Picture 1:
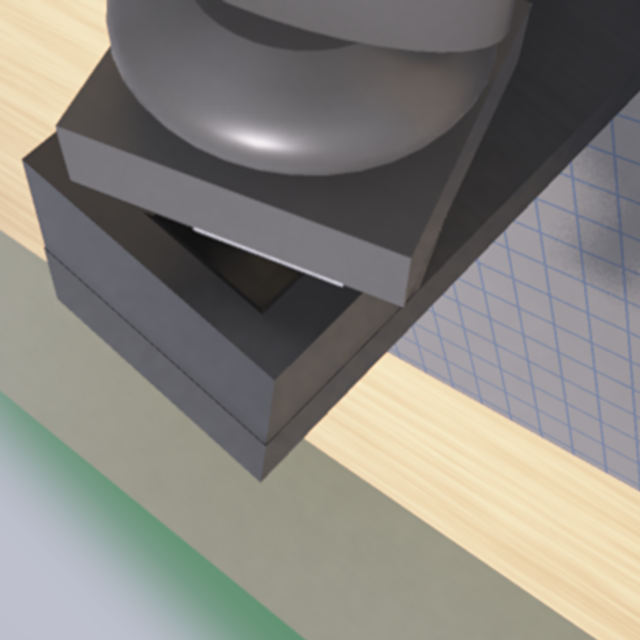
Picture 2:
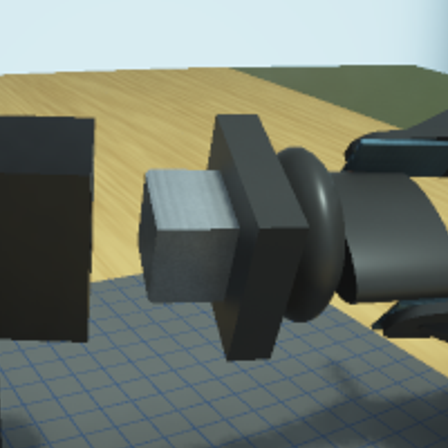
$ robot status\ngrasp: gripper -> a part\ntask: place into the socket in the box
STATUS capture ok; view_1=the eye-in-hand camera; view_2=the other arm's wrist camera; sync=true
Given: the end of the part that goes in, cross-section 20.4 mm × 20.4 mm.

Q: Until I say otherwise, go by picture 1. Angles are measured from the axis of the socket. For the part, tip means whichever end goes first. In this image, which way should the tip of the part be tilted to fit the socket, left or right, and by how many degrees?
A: Left, 4 degrees

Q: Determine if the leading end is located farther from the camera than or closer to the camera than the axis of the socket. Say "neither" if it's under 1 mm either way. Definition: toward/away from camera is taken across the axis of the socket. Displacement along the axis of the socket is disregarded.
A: Closer

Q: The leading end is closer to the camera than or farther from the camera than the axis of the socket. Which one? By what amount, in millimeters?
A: Closer, 5 mm

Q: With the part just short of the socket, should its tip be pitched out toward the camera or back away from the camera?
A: Back away from the camera

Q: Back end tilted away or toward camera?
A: away

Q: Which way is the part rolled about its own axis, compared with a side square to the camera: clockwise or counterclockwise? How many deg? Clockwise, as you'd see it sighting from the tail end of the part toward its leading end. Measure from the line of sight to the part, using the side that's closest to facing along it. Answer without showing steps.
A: Clockwise, 24°

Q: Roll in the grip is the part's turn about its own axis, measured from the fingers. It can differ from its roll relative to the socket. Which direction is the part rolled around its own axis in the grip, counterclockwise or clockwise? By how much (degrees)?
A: Clockwise, 24°

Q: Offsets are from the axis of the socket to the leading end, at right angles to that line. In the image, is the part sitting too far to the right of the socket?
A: Yes

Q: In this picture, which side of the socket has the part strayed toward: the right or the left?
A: It has strayed toward the right.

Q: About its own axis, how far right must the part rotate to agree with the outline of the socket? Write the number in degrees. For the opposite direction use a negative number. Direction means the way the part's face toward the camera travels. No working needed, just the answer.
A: -18
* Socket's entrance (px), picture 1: [258, 210]
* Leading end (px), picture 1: [300, 200]
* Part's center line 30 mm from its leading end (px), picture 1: [301, 40]
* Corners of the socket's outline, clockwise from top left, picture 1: [152, 211], [254, 123], [361, 210], [261, 305]
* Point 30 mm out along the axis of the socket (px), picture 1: [267, 83]
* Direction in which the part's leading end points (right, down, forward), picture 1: [0.00, 0.48, 0.88]
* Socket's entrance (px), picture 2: [91, 223]
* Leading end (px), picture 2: [146, 235]
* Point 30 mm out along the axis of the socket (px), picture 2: [225, 226]
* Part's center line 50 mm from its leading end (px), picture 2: [361, 232]
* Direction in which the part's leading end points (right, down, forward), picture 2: [-0.99, -0.01, -0.15]
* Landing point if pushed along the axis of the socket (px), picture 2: [90, 234]
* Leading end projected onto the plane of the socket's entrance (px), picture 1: [294, 243]

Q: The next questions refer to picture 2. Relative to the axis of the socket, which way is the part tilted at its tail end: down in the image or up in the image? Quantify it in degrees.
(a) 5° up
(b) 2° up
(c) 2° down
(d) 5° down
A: b

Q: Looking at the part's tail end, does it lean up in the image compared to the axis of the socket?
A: Yes
